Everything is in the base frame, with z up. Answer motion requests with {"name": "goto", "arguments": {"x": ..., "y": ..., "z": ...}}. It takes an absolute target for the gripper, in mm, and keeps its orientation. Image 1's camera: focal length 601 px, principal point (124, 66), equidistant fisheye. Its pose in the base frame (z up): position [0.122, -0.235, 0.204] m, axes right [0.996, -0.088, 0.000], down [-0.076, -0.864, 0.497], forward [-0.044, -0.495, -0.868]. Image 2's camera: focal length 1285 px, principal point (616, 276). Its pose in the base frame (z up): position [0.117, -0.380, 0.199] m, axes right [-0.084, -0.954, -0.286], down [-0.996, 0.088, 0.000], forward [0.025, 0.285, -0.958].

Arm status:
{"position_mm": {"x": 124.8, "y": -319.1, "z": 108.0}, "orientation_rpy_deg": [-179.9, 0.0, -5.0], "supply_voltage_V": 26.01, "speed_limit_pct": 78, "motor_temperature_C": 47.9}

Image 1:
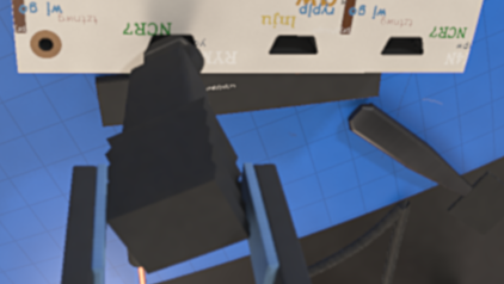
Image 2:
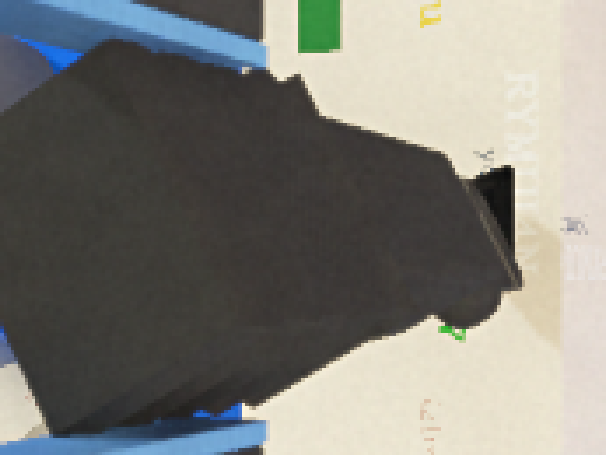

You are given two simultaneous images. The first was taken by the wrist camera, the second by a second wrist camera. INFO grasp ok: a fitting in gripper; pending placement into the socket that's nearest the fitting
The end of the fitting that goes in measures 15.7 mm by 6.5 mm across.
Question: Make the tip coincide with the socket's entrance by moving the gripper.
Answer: {"name": "goto", "arguments": {"x": 126.8, "y": -319.2, "z": 107.7}}
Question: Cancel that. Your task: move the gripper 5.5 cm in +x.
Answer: {"name": "goto", "arguments": {"x": 179.8, "y": -319.1, "z": 108.0}}
